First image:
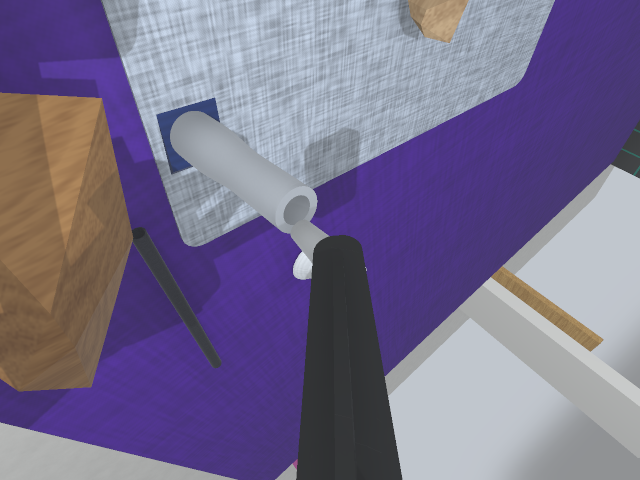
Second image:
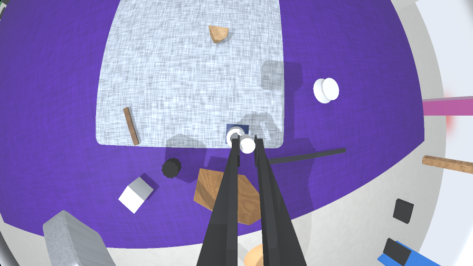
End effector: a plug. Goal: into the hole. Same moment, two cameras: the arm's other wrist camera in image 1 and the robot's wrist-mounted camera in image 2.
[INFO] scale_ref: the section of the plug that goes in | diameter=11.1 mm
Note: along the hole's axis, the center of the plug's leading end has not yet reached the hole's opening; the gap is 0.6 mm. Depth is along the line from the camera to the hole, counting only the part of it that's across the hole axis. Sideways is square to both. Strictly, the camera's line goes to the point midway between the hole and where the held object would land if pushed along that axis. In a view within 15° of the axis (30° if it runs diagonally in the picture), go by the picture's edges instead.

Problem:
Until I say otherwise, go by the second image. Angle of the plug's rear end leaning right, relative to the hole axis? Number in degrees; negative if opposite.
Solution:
-1
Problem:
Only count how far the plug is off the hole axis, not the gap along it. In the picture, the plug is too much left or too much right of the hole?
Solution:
Too much right
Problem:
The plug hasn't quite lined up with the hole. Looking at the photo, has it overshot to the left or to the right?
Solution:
It has overshot to the right.
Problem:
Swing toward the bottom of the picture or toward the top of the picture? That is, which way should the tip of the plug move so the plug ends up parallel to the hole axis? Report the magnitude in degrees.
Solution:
down, 6 degrees
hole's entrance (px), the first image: (296,210)
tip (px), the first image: (300,230)
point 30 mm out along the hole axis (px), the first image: (355,253)
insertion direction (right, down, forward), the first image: [-0.63, -0.48, 0.61]
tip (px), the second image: (245,138)
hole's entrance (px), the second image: (236,138)
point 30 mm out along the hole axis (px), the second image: (236,141)
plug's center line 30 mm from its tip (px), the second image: (247,145)
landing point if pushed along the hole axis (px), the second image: (245,138)
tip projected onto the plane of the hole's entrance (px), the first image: (300,229)
